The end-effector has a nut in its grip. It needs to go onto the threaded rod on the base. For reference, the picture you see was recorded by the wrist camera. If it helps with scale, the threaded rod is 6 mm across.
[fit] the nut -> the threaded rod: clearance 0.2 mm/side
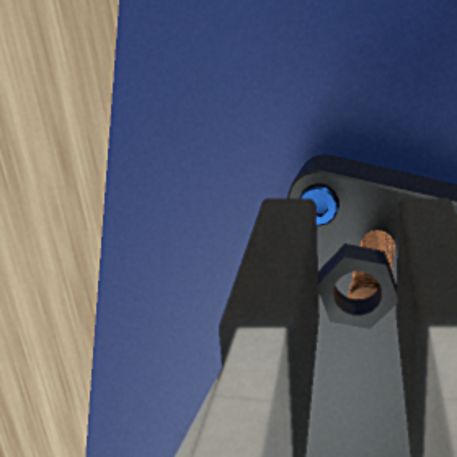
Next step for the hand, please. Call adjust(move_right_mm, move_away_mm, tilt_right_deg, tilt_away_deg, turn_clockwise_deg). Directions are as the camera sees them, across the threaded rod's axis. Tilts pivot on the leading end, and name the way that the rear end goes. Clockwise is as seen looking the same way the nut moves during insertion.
adjust(2.0, 4.7, -5, 0, 0)
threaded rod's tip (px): [367, 304]
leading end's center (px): [357, 278]
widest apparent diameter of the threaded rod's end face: 40 px
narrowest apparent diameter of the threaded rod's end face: 36 px
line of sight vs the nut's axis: 24°
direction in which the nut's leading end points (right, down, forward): [-0.03, -0.42, 0.91]
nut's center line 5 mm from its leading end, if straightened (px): [354, 292]
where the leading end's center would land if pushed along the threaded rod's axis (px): [358, 272]
